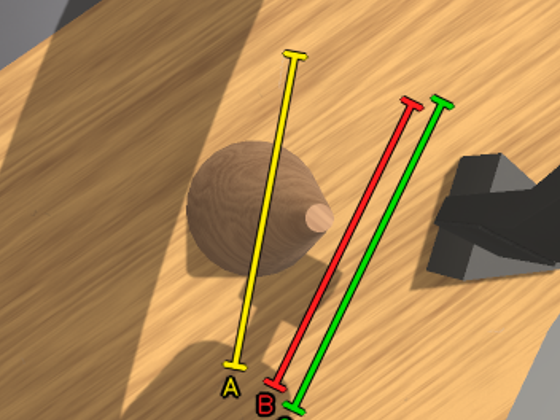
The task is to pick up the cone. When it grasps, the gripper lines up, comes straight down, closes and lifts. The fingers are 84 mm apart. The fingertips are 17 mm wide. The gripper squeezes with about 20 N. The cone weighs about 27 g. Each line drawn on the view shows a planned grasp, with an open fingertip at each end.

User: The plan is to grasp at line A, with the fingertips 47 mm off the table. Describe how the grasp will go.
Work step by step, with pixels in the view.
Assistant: Open fingertips: (234, 366) and (295, 55)
Way in: clear.
The fingers overlap it by 22 mm from their tips.
Width at the pads: 18 mm
Once gripped, the pads press on it about 15° from head-on.
Weight: about 27 g
Center of mass: (268, 210), 4 mm horizontally from the middle of where it's gripped
The pads can hold that.
Answer: It's held firmly, and lifts cleanly.
